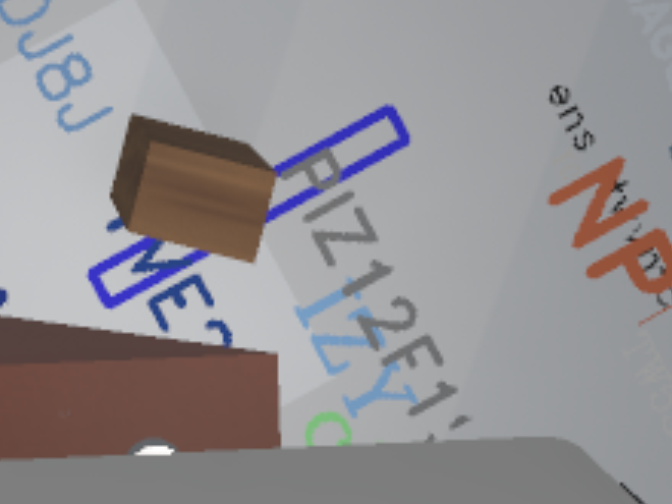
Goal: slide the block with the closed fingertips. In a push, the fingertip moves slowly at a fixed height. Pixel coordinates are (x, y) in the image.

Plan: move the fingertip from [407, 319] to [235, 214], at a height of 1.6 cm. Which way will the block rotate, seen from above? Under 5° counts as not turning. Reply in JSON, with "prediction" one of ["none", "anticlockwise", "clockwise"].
{"prediction": "none"}
